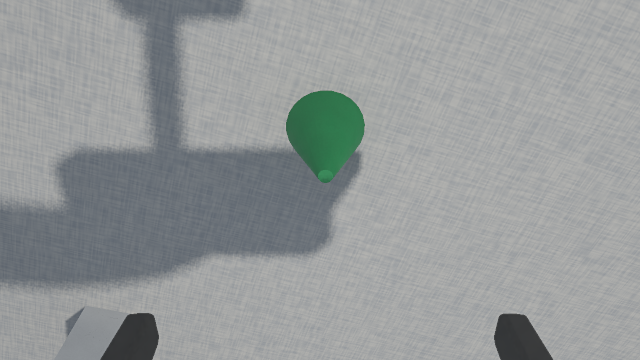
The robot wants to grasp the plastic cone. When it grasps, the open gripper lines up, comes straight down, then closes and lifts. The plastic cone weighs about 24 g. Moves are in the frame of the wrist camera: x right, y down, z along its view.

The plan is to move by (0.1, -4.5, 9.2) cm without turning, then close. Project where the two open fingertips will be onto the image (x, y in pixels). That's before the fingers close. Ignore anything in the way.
(227, 163) and (423, 162)

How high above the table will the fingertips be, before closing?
4.3 cm

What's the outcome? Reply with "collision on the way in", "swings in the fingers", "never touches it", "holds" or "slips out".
holds

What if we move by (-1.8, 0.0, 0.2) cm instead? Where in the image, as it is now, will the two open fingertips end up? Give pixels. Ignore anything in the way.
(91, 324) and (424, 324)
